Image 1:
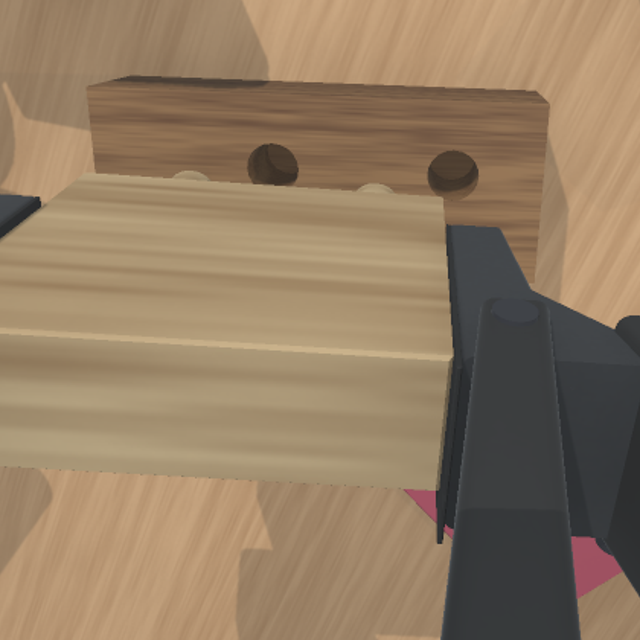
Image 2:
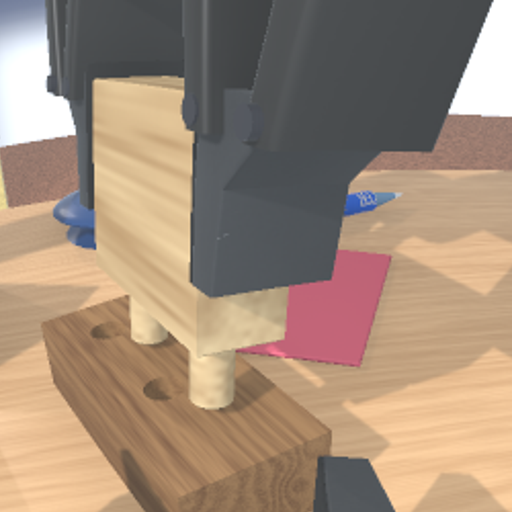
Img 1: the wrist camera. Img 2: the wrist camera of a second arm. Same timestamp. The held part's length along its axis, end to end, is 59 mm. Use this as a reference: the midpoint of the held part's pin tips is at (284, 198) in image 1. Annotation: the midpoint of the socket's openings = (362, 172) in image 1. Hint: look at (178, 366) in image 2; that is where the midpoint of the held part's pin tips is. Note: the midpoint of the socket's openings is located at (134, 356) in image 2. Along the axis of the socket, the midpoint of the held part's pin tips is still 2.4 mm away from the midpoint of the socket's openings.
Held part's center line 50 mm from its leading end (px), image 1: (205, 363)
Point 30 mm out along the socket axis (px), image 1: (340, 222)
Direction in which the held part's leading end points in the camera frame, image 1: [0.00, -0.41, 0.91]
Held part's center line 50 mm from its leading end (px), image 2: (180, 128)
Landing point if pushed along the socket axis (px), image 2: (179, 375)
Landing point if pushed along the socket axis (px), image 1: (287, 195)
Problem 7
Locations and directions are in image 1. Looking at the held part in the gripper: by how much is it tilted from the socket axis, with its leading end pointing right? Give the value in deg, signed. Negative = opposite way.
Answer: -1
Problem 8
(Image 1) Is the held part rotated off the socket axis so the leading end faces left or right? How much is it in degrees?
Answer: Left, 1°
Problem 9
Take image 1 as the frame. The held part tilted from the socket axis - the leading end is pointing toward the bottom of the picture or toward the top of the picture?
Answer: Up
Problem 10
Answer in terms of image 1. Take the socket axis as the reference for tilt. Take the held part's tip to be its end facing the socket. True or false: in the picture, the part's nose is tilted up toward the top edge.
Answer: True
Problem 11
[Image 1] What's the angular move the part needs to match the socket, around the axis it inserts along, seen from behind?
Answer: 2 degrees counterclockwise
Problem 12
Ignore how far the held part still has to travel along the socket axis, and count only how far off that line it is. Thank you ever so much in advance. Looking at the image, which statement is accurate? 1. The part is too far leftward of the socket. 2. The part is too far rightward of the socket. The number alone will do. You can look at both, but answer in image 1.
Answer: 1
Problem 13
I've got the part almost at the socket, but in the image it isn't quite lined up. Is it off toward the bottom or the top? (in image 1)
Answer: bottom
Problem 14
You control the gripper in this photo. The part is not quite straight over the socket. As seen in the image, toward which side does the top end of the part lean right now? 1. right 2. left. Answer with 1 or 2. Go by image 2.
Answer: 1
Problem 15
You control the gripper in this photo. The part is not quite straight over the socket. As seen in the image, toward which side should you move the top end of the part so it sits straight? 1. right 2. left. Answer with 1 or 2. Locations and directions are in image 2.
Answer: 2
